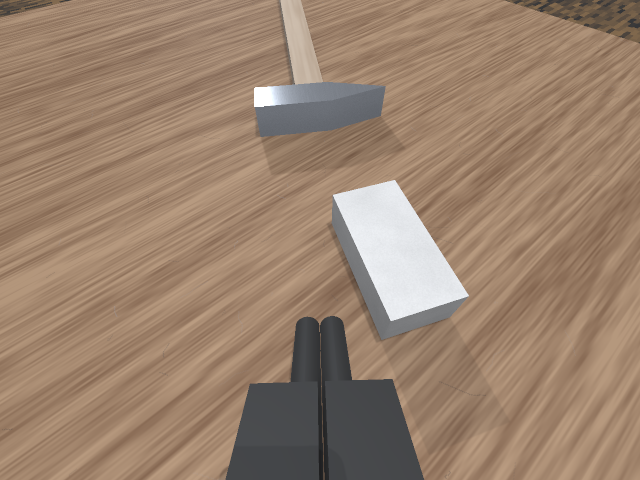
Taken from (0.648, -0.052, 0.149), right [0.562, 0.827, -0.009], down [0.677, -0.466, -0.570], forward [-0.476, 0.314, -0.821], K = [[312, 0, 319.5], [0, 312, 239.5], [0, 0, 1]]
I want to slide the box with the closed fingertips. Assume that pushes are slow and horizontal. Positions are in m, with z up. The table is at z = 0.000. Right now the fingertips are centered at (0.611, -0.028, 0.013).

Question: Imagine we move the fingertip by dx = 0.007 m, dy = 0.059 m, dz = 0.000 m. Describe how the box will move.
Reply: It slides, and turns counterclockwise by about 45° (seen from above).

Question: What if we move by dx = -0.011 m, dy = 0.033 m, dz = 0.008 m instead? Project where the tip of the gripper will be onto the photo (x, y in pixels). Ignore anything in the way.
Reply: (364, 271)

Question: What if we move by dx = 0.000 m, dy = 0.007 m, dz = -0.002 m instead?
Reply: (333, 328)
